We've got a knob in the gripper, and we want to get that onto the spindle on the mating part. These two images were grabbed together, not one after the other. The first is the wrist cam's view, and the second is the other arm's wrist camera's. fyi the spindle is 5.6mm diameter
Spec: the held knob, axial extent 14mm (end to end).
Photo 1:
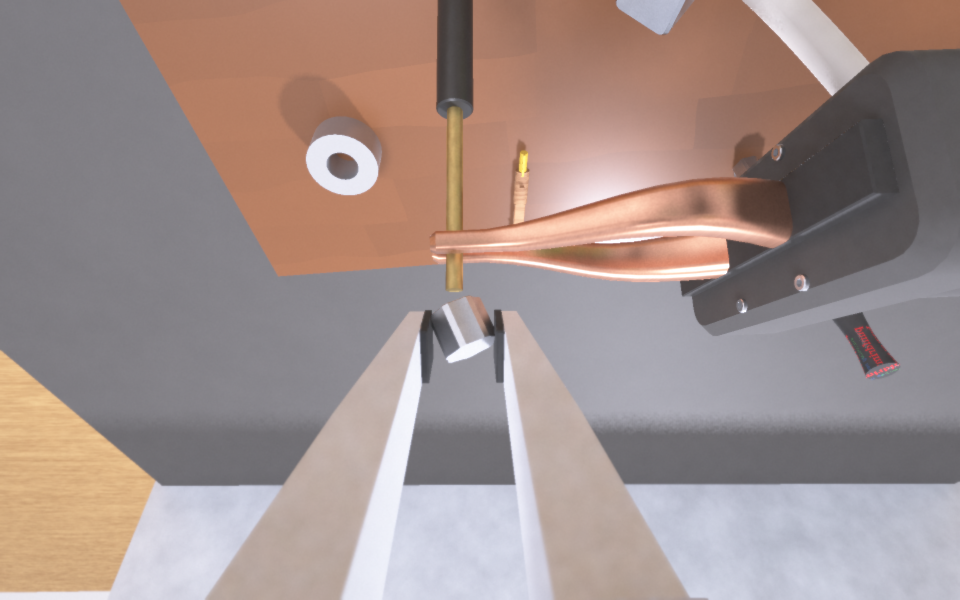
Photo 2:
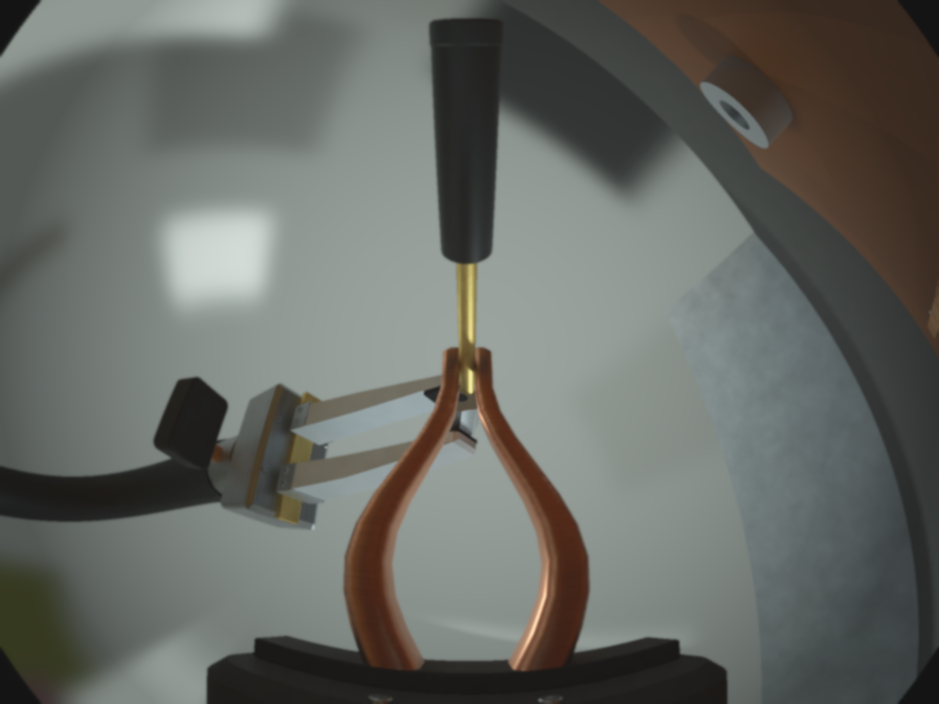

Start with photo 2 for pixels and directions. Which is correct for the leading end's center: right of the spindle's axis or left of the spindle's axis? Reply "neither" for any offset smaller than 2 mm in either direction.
left
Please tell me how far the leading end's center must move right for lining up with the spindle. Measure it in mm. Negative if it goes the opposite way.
2.7
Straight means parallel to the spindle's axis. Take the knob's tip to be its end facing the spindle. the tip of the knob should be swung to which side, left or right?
left
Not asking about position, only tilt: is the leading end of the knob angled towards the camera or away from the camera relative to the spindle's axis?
away
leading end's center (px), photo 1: x=454, y=309
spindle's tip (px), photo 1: x=454, y=290
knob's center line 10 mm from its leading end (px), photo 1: x=466, y=336
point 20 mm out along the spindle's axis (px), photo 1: x=454, y=351
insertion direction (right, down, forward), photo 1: [-0.01, -0.98, 0.20]
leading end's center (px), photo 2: x=460, y=397
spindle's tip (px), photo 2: x=467, y=388
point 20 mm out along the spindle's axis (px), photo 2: x=467, y=412
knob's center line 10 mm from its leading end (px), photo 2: x=458, y=416
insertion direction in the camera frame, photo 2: [0.00, -0.62, -0.79]
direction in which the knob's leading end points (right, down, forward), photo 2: [0.12, -0.88, -0.46]
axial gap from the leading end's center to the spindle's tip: 6.9 mm
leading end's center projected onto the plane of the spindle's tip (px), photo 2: x=460, y=388
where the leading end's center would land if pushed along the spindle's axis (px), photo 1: x=454, y=288
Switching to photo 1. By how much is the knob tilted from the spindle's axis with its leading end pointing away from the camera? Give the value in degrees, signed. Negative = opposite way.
8
